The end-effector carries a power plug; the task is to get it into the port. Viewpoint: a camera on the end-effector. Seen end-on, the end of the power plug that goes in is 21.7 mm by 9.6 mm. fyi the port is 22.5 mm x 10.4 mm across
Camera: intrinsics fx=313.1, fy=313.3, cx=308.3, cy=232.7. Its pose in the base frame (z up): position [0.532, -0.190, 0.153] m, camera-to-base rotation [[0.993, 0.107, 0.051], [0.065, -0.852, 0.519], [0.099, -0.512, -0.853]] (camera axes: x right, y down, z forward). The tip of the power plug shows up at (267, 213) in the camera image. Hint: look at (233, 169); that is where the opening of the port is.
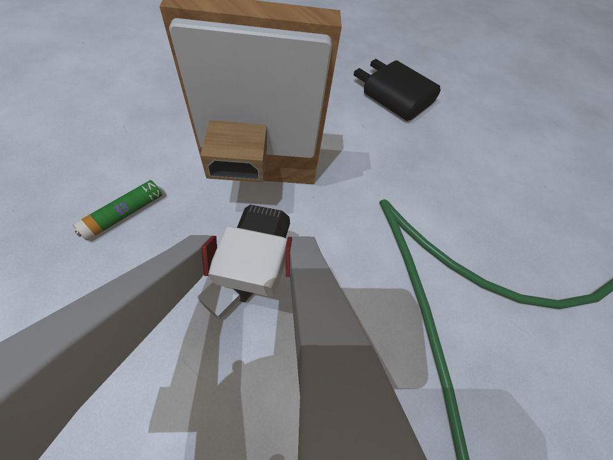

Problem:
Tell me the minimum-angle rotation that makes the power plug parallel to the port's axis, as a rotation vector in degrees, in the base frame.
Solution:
[-1, 0, 12]
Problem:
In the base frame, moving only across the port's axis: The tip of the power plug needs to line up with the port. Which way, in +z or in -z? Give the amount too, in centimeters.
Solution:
+z, 0.95 cm
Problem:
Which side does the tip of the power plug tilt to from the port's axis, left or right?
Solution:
right
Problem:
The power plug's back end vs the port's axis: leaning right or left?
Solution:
left
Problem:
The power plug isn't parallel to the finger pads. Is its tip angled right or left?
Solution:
right
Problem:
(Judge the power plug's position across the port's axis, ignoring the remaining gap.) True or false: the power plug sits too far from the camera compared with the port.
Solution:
True
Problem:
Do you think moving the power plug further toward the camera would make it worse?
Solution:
No
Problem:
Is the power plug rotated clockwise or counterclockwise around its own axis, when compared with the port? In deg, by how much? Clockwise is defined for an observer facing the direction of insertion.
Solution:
counterclockwise, 5 degrees
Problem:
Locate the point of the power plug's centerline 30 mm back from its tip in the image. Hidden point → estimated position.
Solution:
(246, 270)
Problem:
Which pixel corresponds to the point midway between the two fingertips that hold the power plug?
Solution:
(252, 249)
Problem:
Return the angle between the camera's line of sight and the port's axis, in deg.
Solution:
49 degrees
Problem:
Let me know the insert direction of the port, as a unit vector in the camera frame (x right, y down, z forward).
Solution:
[0.01, -0.86, 0.52]
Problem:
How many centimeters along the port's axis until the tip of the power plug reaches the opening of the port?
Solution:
1.67 cm
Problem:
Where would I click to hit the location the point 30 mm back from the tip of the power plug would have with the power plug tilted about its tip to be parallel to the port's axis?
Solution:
(261, 272)
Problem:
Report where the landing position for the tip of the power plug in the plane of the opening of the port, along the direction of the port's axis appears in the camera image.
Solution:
(269, 185)
